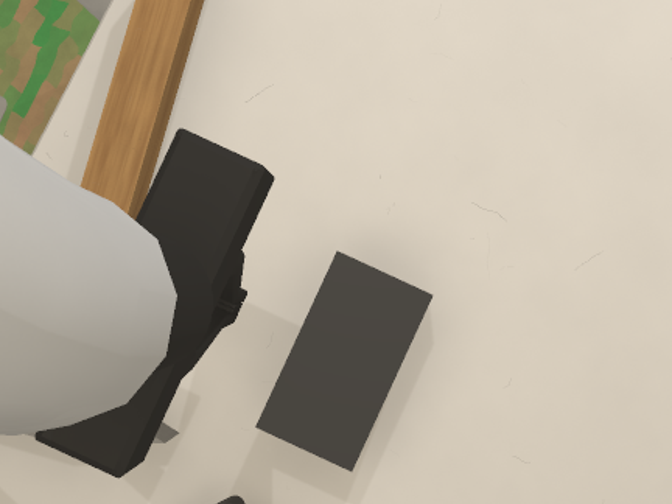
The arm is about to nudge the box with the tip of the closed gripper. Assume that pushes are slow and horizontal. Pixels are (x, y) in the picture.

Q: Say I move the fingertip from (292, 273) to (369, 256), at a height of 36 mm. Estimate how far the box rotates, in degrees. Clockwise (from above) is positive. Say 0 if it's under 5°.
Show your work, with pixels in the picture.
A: In the picture, it goes mostly right.
The center of mass is at (346, 356).
The push's line passes above the center of mass.
Pushing right, above the center of mass, turns it clockwise.
Answer: 24
